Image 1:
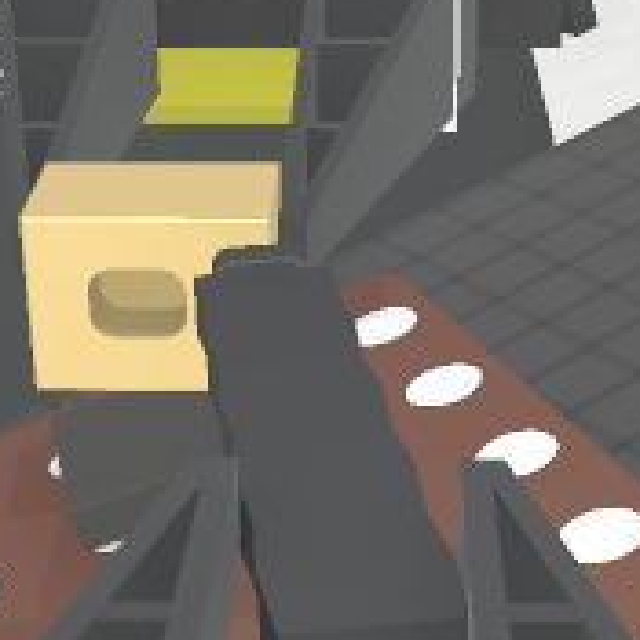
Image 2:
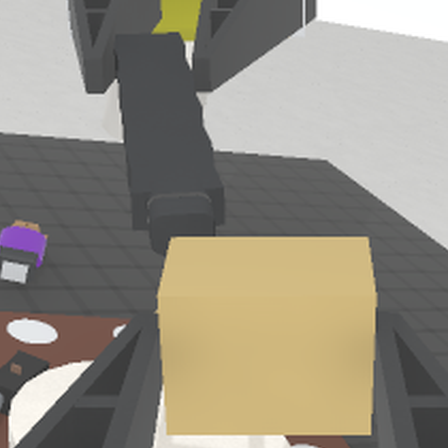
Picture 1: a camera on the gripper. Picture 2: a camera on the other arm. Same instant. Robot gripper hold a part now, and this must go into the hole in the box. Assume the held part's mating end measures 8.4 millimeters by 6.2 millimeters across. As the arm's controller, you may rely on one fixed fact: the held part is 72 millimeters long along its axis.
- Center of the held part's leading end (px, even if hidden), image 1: (257, 275)
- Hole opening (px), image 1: (137, 303)
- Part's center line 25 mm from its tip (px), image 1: (286, 373)
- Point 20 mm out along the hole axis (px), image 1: (109, 395)
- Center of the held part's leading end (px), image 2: (183, 234)
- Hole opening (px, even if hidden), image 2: (279, 299)
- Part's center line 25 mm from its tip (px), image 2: (168, 154)
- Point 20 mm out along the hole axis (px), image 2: (280, 234)
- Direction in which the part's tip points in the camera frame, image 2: [0.16, 0.55, -0.82]
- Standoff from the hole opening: 6.8 mm
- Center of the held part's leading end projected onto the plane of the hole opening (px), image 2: (178, 257)
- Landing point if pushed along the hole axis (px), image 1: (262, 248)

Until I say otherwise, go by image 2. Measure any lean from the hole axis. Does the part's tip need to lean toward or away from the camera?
It needs to lean toward the camera.

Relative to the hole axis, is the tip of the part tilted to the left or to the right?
Right

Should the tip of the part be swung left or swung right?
It should be swung left.

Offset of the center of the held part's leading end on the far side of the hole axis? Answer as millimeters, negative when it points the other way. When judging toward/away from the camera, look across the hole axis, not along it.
-4.2

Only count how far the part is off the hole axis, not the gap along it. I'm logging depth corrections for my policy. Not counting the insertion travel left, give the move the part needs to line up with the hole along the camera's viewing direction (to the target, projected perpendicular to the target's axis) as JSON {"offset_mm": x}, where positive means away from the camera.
{"offset_mm": 4.2}

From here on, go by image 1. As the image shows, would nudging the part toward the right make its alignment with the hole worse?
Yes
